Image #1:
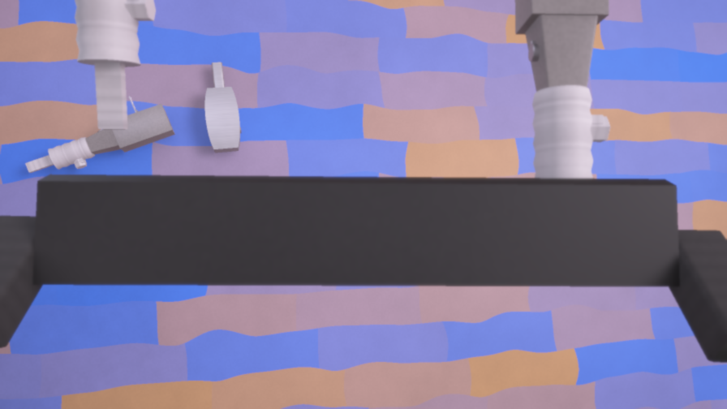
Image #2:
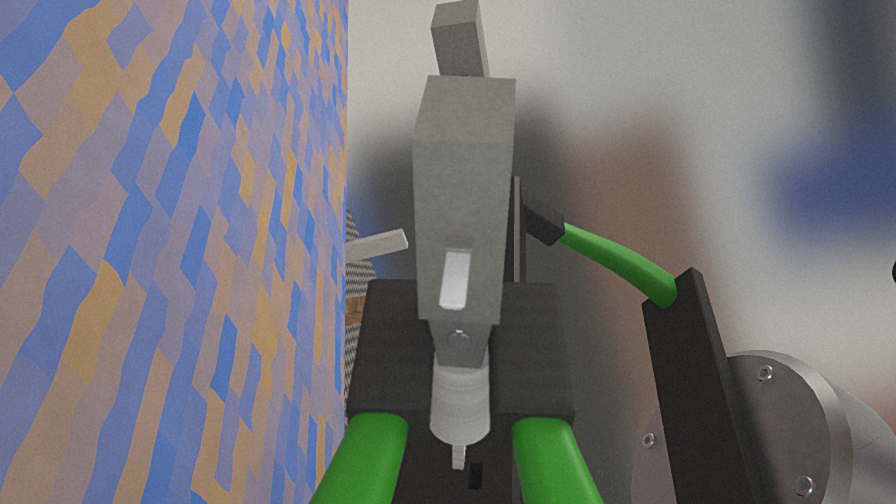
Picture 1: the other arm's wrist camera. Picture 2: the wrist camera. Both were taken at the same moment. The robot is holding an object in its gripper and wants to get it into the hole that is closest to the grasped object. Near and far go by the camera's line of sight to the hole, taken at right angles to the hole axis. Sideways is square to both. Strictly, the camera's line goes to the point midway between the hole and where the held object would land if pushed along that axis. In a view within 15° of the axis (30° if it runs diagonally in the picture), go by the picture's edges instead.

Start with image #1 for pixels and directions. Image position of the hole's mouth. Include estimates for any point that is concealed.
[119, 179]

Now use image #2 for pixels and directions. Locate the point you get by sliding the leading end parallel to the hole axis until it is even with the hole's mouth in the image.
[467, 486]

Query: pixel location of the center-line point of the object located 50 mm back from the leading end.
[464, 227]

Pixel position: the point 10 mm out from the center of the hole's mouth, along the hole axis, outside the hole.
[466, 444]

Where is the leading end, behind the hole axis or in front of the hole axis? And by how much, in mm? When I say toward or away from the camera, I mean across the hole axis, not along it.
in front, 1.6 mm

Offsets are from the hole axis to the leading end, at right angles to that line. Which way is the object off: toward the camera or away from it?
Toward the camera, 1.6 mm.

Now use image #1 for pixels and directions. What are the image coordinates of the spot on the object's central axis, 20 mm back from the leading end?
[107, 15]

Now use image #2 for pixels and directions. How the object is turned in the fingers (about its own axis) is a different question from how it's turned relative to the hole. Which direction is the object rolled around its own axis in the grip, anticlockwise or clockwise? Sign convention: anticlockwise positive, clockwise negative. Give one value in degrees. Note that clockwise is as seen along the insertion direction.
-4

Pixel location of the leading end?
[459, 457]

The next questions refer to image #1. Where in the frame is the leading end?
[113, 129]

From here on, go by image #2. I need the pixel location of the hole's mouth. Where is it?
[475, 475]

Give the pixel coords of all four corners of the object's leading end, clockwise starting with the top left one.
[454, 445], [465, 446], [463, 470], [452, 469]

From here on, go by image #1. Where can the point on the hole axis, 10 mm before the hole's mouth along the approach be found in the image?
[121, 123]

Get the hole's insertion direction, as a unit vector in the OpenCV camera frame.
[-0.01, 1.00, -0.06]

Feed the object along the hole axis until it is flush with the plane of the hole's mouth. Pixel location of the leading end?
[111, 179]

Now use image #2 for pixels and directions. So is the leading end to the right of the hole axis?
no

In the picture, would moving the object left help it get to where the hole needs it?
No

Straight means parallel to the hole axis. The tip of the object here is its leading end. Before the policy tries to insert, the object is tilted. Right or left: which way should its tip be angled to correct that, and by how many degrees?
Right, 10 degrees

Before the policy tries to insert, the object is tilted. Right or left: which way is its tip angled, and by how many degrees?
Left, 10 degrees

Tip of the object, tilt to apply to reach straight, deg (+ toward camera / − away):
4°

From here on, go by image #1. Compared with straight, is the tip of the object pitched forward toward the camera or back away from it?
The tip is pitched back away from the camera.

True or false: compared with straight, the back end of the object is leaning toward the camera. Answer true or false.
true
